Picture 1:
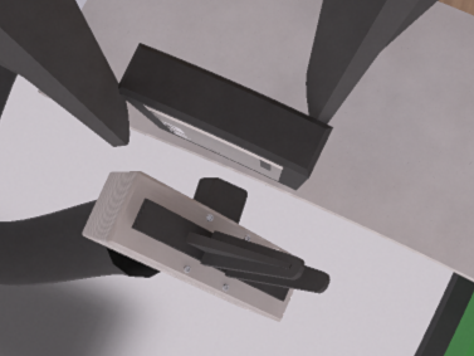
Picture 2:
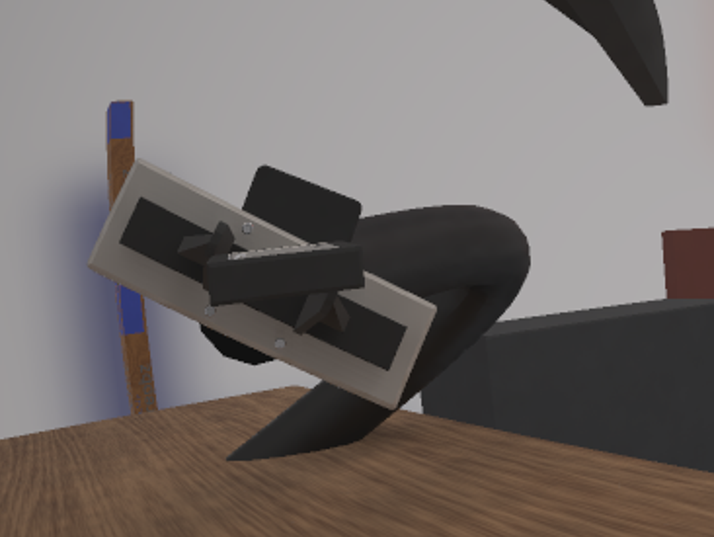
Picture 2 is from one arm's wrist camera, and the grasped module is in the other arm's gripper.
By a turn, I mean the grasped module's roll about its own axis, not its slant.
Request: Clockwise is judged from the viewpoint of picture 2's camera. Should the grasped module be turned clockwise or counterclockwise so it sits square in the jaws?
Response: clockwise
